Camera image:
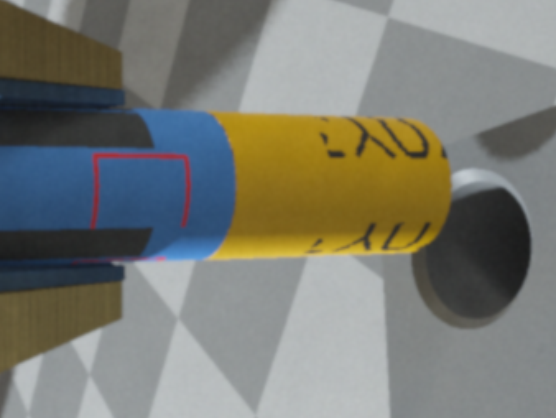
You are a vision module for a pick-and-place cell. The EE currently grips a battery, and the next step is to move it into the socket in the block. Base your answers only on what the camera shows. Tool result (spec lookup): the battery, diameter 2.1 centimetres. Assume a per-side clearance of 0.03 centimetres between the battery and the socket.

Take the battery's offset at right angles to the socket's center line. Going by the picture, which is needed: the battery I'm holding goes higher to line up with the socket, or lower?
lower
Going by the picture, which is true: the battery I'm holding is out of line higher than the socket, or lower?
higher
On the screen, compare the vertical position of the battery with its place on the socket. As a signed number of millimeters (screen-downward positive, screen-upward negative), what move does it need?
+8.4 mm
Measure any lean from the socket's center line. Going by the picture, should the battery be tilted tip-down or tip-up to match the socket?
tip-down
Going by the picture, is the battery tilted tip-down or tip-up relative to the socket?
tip-up
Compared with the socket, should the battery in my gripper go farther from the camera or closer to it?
It should go closer to the camera.
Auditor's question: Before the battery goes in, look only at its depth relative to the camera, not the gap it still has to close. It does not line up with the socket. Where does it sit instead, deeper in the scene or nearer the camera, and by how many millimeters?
Deeper in the scene, 5.0 mm
